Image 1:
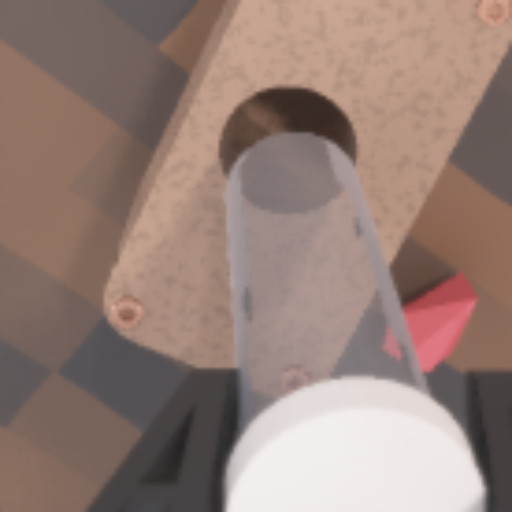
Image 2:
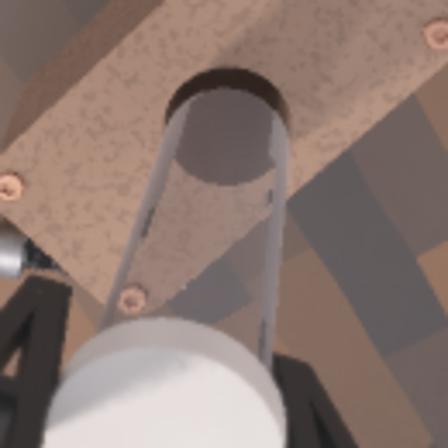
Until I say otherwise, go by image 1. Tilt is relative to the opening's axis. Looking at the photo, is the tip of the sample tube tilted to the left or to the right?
To the left.
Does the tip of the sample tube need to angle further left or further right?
Further right
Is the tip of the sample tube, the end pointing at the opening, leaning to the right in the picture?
No
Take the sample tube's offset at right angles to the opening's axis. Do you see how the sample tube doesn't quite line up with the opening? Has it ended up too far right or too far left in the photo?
It's ended up too far right.
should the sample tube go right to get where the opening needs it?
no
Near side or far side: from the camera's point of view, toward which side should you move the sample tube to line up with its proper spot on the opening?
Near side
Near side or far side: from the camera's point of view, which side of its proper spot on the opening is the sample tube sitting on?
Far side
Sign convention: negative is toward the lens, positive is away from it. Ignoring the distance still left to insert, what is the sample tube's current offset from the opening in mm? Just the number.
1.9
